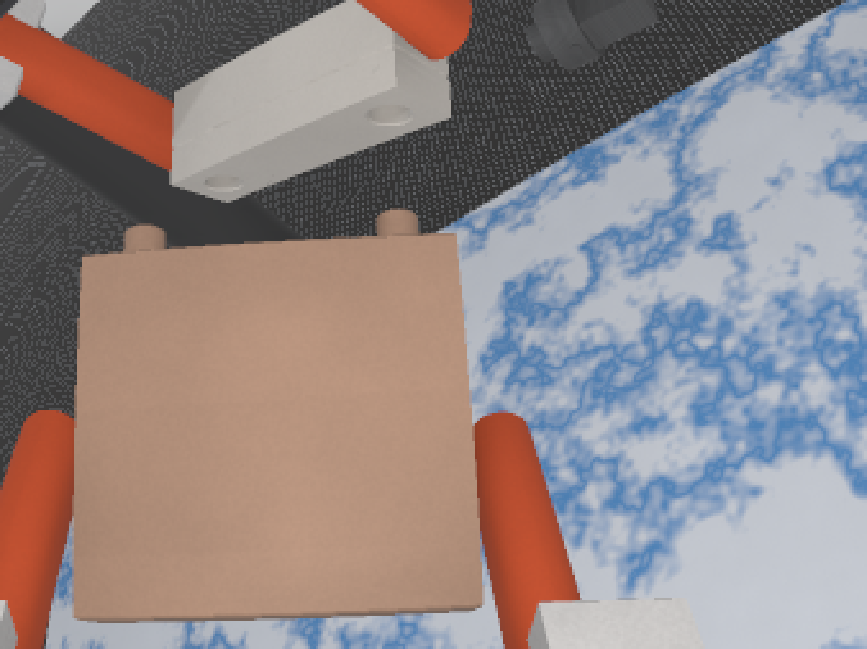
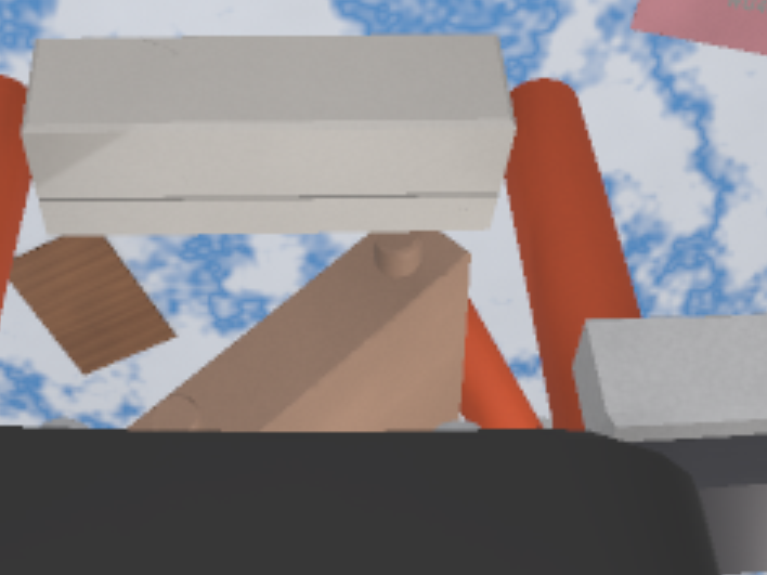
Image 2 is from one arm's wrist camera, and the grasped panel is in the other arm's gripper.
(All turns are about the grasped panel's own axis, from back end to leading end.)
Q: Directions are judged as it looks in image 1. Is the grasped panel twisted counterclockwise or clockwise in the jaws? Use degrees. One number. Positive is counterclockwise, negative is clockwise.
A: 5

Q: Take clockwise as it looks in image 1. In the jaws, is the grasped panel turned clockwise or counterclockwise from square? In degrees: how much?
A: 5 deg counterclockwise

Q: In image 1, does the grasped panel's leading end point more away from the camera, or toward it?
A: away

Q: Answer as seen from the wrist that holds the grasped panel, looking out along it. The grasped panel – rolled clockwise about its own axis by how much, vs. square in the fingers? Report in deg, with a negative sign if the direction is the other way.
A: -5
